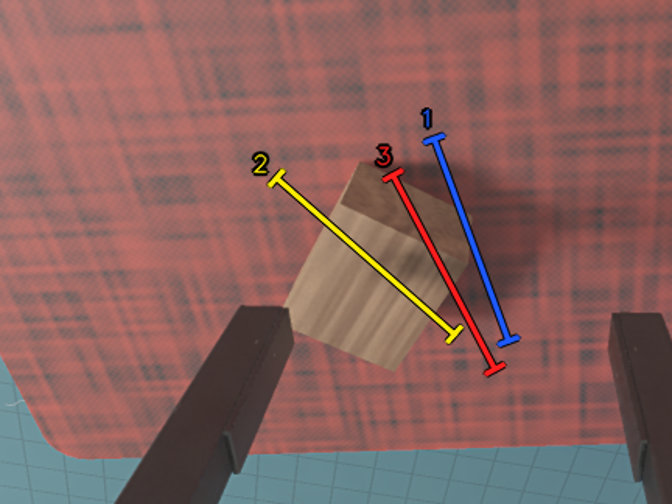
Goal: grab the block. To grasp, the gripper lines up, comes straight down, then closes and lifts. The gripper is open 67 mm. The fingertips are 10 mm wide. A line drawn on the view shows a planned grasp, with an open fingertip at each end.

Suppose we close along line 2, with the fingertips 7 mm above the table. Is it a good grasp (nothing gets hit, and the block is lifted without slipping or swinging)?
Yes.
